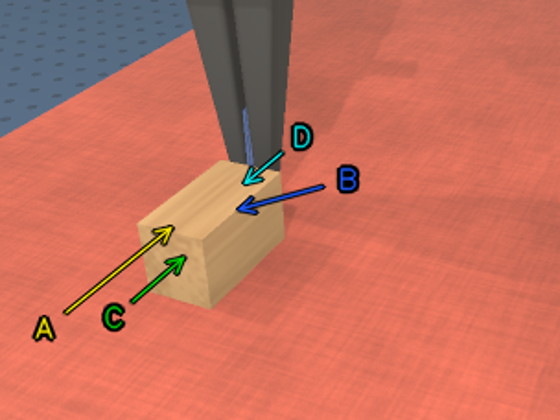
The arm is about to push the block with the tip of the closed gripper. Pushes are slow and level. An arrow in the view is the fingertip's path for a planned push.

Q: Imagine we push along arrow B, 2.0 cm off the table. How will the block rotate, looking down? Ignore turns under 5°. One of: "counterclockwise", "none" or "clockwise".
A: counterclockwise
